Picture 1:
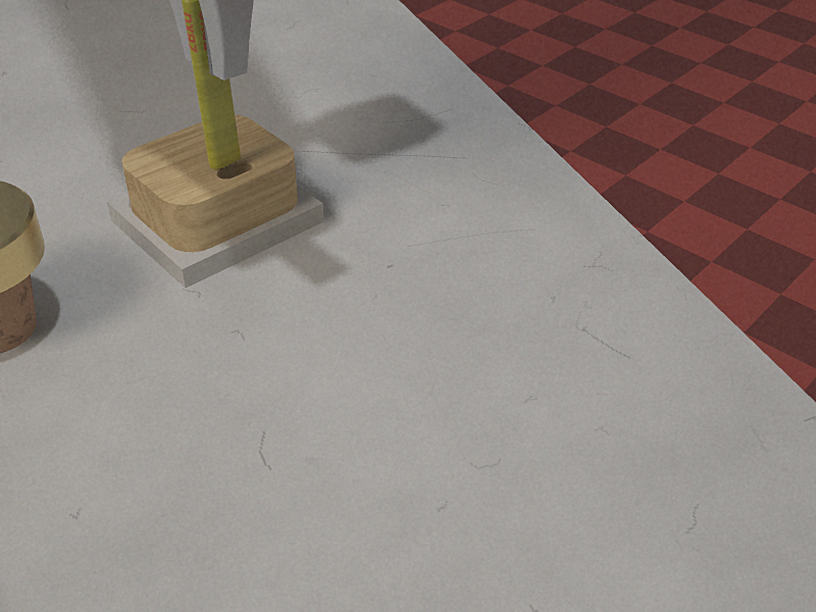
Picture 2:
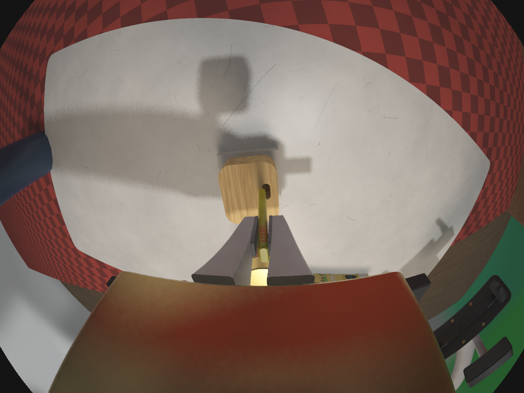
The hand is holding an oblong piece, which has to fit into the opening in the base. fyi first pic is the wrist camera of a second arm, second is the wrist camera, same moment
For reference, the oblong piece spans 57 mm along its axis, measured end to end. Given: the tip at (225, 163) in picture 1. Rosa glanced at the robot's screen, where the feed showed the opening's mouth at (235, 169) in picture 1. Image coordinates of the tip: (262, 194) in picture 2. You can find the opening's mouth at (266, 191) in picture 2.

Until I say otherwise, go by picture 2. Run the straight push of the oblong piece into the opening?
No. Shift the oblong piece 2.9 mm to the right and 1.8 mm nearer to the camera. Then push it straight in.
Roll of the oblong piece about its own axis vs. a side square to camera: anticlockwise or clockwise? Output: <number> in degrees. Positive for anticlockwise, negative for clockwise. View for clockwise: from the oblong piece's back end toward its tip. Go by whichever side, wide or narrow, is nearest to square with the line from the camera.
+4
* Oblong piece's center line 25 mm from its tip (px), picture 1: (214, 94)
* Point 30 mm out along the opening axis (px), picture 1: (225, 85)
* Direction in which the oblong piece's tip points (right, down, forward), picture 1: [0.01, 0.74, 0.68]
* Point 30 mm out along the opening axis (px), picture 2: (267, 214)
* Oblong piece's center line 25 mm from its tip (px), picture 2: (262, 215)
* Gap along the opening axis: 1.7 mm
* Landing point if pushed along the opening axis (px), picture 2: (262, 193)
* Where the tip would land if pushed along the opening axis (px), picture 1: (226, 167)
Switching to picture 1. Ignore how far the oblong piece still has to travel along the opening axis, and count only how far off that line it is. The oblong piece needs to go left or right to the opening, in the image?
Right
